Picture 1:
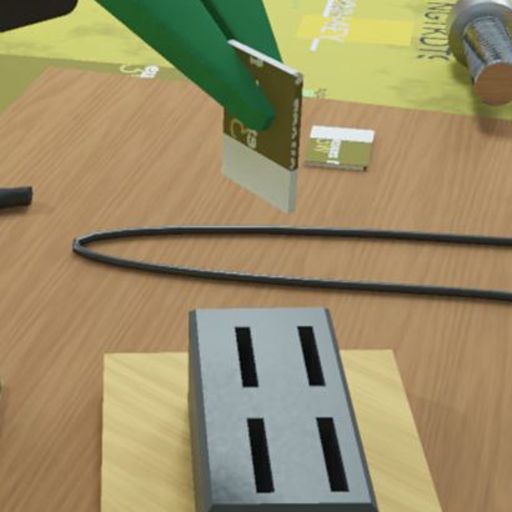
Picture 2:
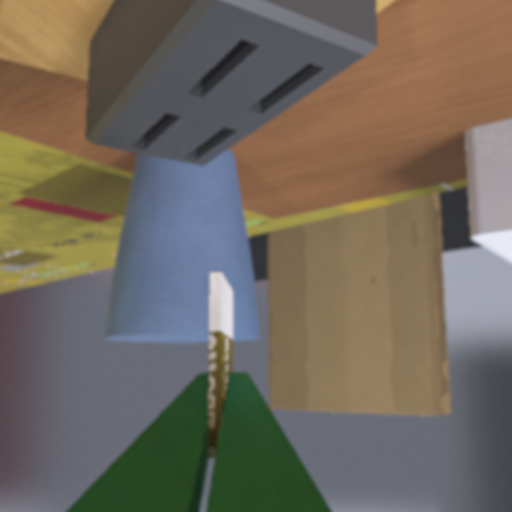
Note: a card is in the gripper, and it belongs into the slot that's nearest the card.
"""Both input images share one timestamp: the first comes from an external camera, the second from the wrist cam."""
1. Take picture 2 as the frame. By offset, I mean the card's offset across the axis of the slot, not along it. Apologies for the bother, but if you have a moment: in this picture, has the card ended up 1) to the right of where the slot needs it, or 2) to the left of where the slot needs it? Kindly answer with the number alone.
1
